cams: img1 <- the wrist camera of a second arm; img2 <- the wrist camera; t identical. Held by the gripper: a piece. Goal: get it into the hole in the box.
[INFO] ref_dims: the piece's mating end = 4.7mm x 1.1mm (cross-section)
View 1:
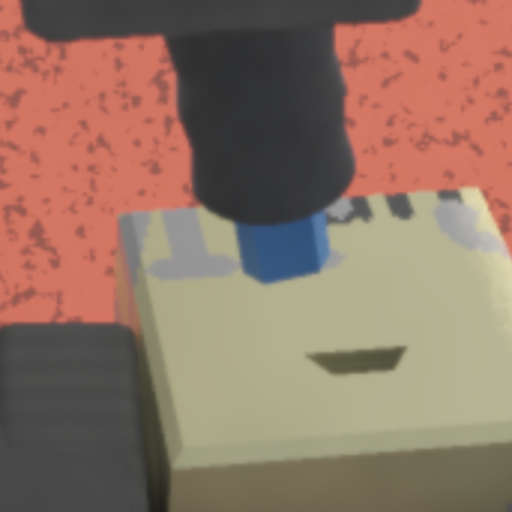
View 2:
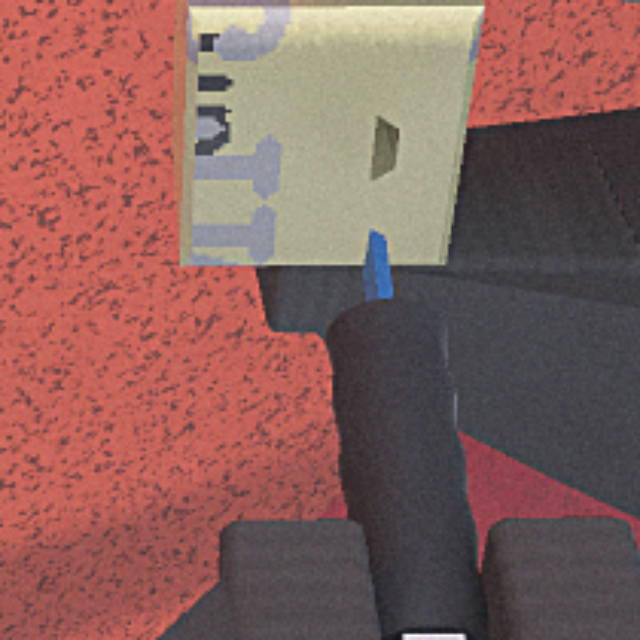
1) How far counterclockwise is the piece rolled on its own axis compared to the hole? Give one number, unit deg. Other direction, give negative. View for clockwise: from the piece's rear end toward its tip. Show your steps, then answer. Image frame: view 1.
Across its tip, its midline runs from (247,281) to (331,262)
Matched to the hole, that would run from (247,281) to (331,262)
So it's rolled about 0°
Answer: 0
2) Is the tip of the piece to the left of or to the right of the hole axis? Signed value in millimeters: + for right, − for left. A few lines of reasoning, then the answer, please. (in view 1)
Tip at (289,272), hole at (359,361)
Gap along the axis ≈ 5.8 mm
Pushed straight in, it lands at (281,351)
Its miss has a component of 78.8 px left
Scale that way ≈ 18.94 px/mm
Offset = 78.8 / 18.94 = 4.2 mm
Answer: -4.2
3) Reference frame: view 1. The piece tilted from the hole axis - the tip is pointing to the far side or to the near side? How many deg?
3° to the far side
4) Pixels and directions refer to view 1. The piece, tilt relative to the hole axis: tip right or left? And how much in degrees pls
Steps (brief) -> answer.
Tip at (289,272)
10 mm back along its center line: (265,126)
If it were straight, that would be at (304,121)
The difference has a component of 38.1 px left
At about 20.52 px/mm, that's 38.1 / 20.52 = 1.9 mm
Its rear end leans asin(1.9 / 10) = 11° that way, so its tip points right
Answer: 11° right
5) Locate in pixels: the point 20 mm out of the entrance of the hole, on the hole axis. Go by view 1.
(400,61)
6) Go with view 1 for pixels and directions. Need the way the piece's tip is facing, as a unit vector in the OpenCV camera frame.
[0.20, 0.83, 0.53]
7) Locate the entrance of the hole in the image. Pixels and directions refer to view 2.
(385,149)
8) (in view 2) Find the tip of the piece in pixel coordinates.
(374,249)
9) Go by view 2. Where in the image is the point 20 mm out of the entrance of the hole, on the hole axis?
(429,355)
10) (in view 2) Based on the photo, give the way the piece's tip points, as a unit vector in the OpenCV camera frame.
[0.00, -0.75, 0.67]
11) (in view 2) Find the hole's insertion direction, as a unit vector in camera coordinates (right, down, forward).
[-0.01, -0.60, 0.80]
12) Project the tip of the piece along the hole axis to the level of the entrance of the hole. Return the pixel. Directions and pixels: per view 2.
(363,195)
